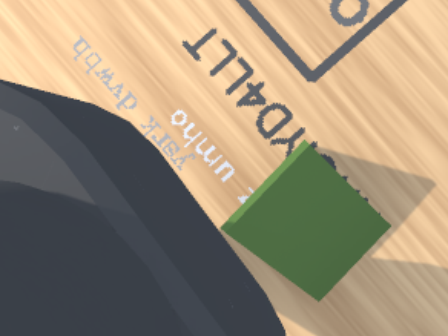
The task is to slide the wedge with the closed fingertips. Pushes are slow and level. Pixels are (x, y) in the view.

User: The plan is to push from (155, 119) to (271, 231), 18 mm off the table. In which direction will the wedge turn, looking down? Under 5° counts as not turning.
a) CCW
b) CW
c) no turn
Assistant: a
